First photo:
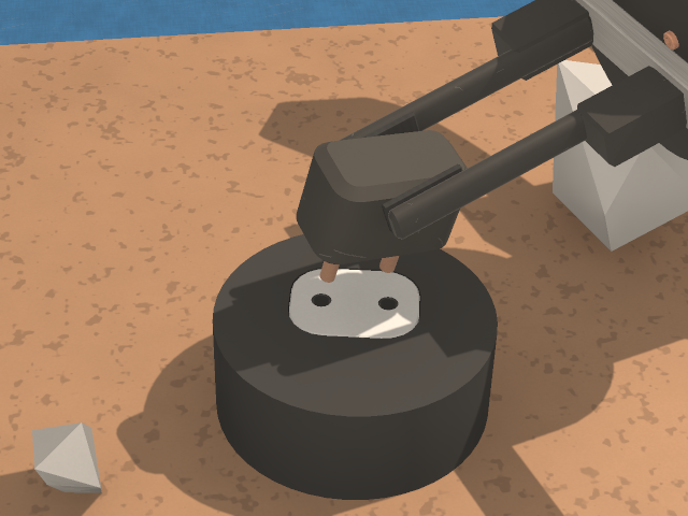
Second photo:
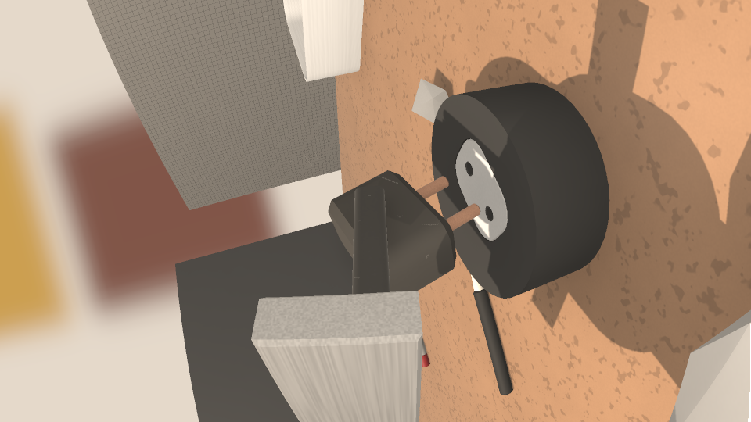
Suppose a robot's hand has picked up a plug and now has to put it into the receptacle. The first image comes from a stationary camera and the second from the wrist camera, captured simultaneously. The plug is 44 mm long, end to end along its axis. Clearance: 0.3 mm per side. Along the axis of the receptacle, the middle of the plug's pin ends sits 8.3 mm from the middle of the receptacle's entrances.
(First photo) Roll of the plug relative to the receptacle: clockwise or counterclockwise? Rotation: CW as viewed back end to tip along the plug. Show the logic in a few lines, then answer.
Across its tip, its midline runs from (320, 279) to (392, 267)
Matched to the receptacle, that would run from (316, 264) to (396, 281)
So it's rolled about 28° counterclockwise
=> Counterclockwise
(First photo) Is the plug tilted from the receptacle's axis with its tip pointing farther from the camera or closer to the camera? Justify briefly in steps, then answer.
If it were straight, the plug would be seen about 51° from end-on
It's seen about 47° from end-on
Its back end leans 51 - 47 = 4° closer to the camera, so its tip points farther from the camera
=> Farther
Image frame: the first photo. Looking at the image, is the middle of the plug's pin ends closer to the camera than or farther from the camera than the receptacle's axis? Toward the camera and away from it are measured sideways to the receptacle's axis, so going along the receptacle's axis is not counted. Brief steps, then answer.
The first photo: tip at (356, 273), receptacle at (354, 301)
The second photo: tip at (461, 193), receptacle at (479, 190)
Let g be the gap along the axis, d the offset away from the first photo's camera, and s the offset to the right in the first photo
s ≈ 0.3 mm
In the first photo it looks 8.0 mm out along the axis: 0.76 g + 0.65 d = 8.0
In the second photo it looks 6.4 mm out along the axis: 0.9 g - 0.4 d - 0.15 s = 6.4
Solving: g = 8.3 mm, d = 2.6 mm
=> Farther
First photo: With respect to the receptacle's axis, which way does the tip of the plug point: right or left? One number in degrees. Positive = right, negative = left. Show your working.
Tip at (356, 273)
30 mm back along its center line: (383, 195)
If it were straight, that would be at (359, 187)
The difference has a component of 23.7 px right
At about 3.72 px/mm, that's 23.7 / 3.72 = 6.4 mm
Its back end leans asin(6.4 / 30) = 12° that way, so its tip points left
=> -12
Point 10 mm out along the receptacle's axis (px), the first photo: (355, 274)
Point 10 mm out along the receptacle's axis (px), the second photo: (455, 197)
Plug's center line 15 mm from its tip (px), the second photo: (426, 213)
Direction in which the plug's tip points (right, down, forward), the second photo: [0.86, -0.47, 0.19]
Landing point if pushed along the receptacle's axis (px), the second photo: (481, 188)
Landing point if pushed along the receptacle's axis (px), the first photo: (356, 295)
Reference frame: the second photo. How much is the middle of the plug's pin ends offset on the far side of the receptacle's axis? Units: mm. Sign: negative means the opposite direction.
-2.5
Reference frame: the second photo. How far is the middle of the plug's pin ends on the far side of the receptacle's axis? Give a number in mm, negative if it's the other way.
-2.5
